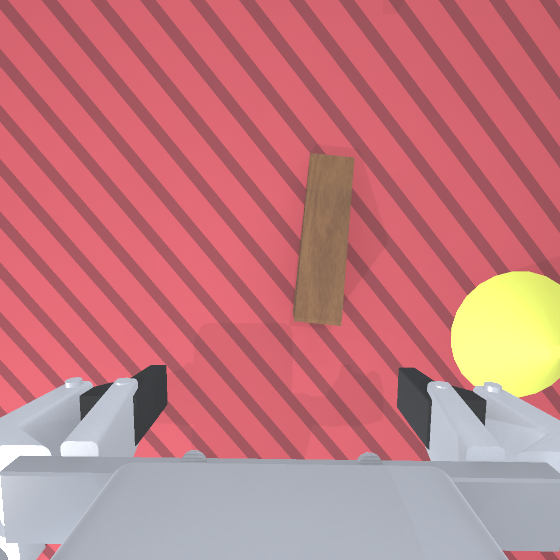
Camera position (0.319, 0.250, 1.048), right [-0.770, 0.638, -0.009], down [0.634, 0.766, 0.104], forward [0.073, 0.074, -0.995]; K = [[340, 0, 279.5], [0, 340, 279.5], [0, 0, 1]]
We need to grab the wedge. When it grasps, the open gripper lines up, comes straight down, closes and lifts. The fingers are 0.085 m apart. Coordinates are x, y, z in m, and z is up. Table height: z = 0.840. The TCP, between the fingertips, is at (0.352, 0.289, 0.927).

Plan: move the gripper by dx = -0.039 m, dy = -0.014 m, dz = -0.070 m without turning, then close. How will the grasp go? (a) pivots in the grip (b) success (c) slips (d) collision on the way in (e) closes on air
b

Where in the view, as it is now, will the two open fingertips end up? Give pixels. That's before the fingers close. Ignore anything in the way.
(244, 272) and (395, 273)

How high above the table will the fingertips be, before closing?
0.017 m

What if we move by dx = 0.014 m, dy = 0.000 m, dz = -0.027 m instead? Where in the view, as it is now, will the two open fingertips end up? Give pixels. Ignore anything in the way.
(164, 380) and (352, 382)

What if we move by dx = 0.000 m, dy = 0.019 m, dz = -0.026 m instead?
(214, 391) and (403, 394)
